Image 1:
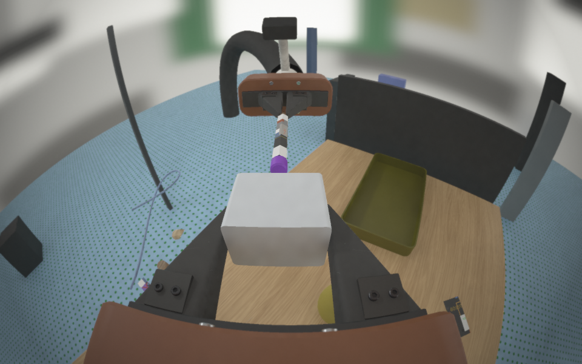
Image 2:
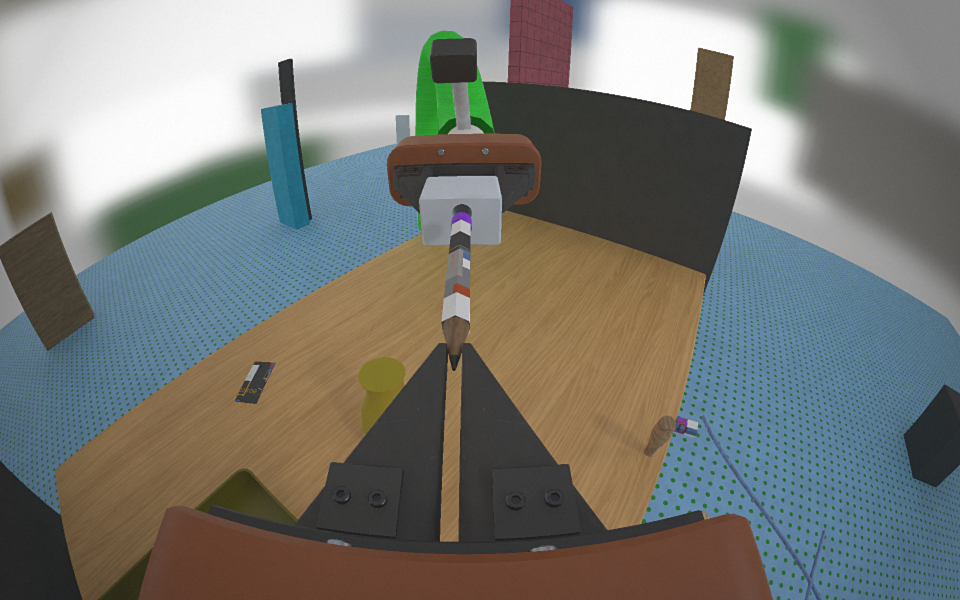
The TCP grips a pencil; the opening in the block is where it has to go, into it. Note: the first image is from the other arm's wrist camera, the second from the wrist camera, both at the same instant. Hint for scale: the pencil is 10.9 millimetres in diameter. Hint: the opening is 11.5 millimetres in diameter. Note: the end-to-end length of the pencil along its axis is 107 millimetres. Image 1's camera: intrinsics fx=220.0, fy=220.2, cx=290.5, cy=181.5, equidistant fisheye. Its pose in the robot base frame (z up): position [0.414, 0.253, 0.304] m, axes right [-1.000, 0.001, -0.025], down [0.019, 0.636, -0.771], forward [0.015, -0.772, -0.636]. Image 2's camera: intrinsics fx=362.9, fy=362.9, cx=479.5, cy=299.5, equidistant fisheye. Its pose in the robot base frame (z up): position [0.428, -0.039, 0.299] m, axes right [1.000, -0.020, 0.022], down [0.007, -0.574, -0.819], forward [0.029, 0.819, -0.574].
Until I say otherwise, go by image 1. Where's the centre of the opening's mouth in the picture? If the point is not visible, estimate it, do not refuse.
(278, 186)
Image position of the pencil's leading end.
(278, 171)
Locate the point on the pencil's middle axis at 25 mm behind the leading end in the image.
(280, 150)
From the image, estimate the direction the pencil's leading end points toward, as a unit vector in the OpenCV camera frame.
[0.00, 0.61, -0.79]
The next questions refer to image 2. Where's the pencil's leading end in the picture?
(461, 220)
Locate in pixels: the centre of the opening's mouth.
(462, 213)
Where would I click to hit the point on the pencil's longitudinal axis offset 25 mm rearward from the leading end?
(460, 241)
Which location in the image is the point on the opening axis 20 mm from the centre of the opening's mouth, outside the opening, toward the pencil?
(461, 228)
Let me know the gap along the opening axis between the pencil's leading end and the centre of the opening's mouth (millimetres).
13.4
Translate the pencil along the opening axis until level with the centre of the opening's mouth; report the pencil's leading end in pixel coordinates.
(462, 211)
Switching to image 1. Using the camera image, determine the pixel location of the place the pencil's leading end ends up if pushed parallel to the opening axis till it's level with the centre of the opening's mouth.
(277, 184)
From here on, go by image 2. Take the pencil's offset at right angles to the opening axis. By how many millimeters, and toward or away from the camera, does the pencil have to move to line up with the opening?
1.3 mm away from the camera.
